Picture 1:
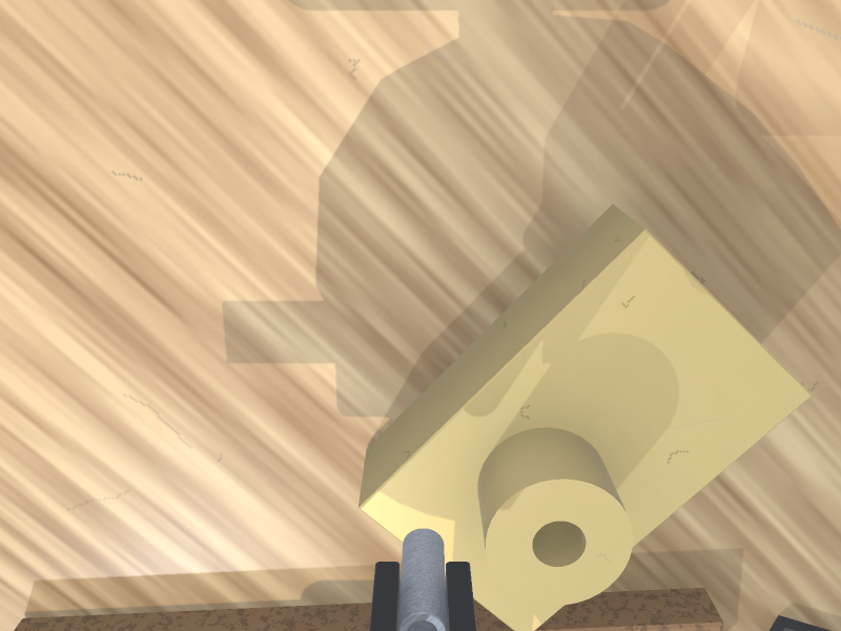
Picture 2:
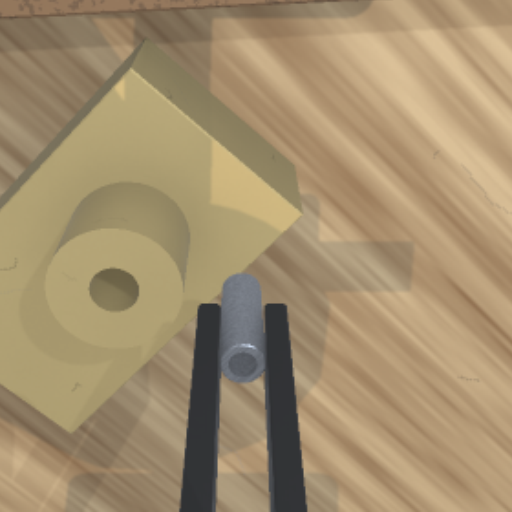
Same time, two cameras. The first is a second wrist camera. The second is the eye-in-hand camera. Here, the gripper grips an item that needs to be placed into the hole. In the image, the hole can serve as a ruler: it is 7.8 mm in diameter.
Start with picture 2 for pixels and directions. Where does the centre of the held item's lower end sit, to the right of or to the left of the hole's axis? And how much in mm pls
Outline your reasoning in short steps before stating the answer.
Leading end at [241, 290], hole at [114, 290]
Gap along the axis ≈ 0.2 mm
Pushed straight in, it lands at [241, 289]
Its miss has a component of 125.9 px right
Scale that way ≈ 6.48 px/mm
Offset = 125.9 / 6.48 = 19.4 mm
So: Right, 19.4 mm

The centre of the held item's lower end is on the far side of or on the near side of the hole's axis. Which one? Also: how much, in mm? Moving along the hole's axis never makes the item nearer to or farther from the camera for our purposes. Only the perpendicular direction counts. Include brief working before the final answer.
Picture 2: leading end at [241, 290], hole at [114, 290]
Picture 1: leading end at [423, 545], hole at [559, 544]
Let g be the gap along the axis, d the offset away from picture 2's camera, and s the offset to the right in picture 2
s ≈ 19.4 mm
In picture 2 it looks -4.6 mm out along the axis: 0.57 g + 0.81 d - 0.12 s = -4.6
In picture 1 it looks -4.4 mm out along the axis: 0.59 g - 0.73 d - 0.35 s = -4.4
Solving: g = 0.3 mm, d = -3.0 mm
So: Near side, 3.0 mm

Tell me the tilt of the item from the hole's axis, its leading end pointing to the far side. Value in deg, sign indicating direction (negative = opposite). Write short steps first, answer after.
If it were straight, the item would be seen about 34° from end-on
It's seen about 32° from end-on
Its back end leans 34 - 32 = 2° to the near side, so its leading end points to the far side
So: 2
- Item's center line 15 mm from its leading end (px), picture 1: [422, 619]
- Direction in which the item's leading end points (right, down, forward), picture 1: [0.01, -0.33, 0.94]
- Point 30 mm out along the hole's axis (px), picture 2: [70, 441]
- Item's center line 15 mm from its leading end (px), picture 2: [242, 352]
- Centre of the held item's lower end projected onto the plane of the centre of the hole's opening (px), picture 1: [423, 545]
